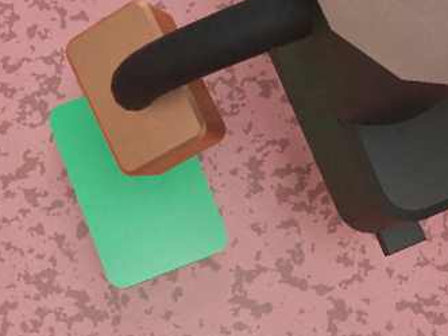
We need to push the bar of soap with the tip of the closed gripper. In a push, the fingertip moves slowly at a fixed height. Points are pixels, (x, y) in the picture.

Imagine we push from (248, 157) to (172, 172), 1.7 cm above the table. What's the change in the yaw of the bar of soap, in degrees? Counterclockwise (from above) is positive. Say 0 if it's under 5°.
0
